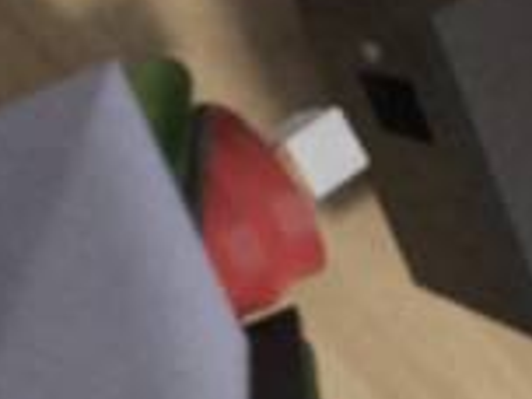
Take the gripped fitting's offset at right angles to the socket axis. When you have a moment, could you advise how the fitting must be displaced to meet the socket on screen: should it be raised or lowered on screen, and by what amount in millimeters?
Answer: Lowered, 1.0 mm
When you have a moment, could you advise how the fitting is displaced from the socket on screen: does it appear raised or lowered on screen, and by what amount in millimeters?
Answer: Raised, 1.0 mm
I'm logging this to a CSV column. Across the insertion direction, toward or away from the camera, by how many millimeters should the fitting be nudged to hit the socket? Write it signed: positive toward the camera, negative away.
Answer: 1.9
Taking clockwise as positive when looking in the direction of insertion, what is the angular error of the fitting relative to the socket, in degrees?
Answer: -12°
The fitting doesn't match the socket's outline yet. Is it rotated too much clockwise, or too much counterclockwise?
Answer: It's rotated too much counterclockwise.
